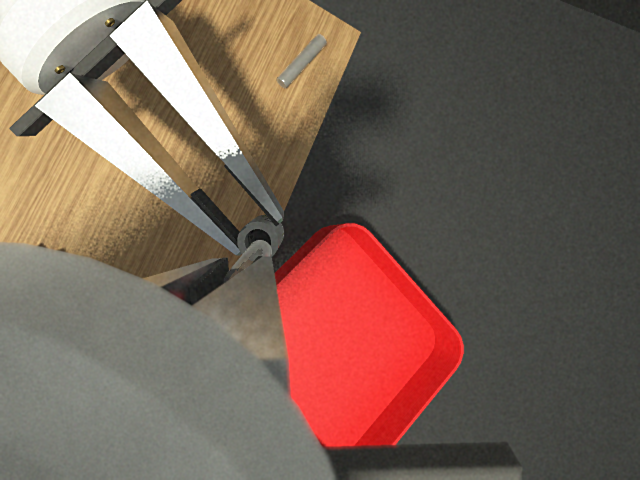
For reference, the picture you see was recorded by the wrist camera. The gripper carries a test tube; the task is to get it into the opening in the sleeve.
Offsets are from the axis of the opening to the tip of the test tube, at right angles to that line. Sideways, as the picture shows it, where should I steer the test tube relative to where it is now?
Further left
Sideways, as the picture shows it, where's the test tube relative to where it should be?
Too far right
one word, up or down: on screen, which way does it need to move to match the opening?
up
